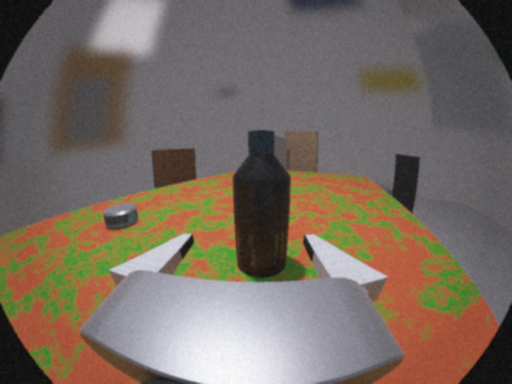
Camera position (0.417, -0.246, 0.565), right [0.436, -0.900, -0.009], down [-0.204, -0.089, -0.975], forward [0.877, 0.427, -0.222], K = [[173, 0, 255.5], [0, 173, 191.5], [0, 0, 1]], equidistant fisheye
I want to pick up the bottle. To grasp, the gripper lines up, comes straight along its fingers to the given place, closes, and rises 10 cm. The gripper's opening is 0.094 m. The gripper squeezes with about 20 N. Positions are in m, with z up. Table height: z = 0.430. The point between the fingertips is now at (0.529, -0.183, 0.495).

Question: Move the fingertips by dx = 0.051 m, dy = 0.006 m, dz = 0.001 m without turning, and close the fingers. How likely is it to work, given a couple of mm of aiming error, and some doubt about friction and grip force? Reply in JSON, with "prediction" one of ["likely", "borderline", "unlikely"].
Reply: {"prediction": "likely"}

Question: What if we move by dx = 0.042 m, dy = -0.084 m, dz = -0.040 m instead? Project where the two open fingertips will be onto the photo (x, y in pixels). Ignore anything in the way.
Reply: (298, 273) and (377, 261)

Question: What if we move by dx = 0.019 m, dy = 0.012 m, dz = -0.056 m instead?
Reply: (205, 271) and (290, 273)

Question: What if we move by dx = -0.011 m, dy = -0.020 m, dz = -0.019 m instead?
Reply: (205, 269) and (321, 268)
